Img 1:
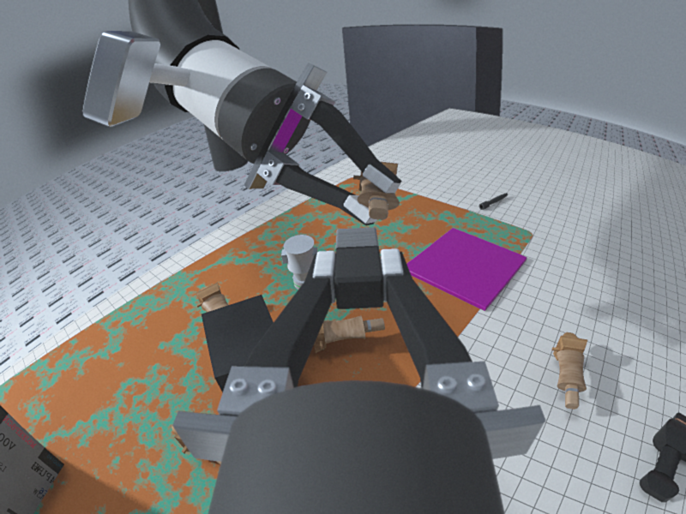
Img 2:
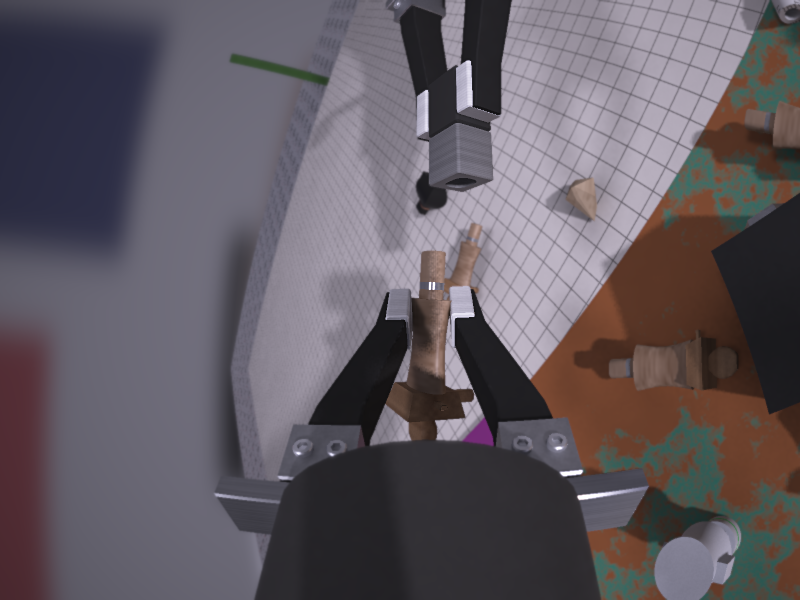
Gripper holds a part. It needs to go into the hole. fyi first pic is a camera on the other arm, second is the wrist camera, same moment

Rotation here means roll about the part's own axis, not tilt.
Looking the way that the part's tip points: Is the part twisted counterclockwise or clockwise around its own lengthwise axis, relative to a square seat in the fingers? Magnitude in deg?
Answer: Clockwise, 26 degrees
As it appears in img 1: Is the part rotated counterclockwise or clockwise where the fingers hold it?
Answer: Counterclockwise
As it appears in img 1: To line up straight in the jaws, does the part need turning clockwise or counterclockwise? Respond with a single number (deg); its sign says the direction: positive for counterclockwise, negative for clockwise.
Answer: -26
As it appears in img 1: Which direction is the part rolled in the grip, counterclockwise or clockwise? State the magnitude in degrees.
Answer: Counterclockwise, 26 degrees
